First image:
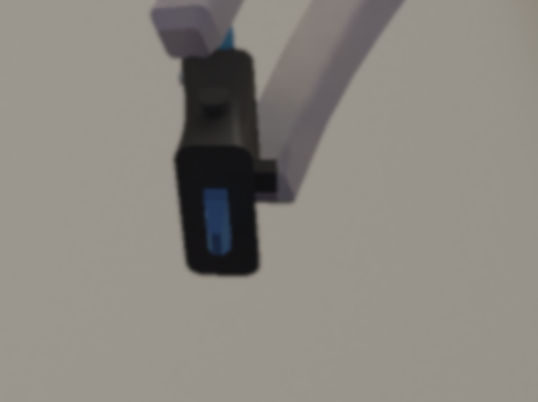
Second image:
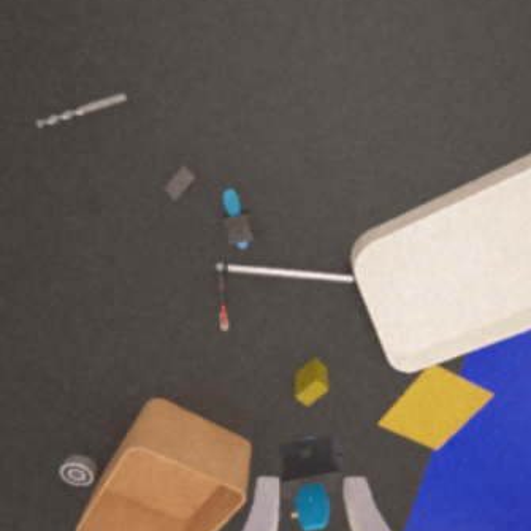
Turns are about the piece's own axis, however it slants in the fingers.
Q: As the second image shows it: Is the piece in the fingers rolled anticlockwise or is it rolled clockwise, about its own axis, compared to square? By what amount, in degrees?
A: 16 degrees anticlockwise
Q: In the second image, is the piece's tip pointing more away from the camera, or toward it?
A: away
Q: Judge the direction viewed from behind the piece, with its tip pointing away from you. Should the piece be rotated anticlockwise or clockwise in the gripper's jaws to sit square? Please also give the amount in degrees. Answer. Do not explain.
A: 16 degrees clockwise
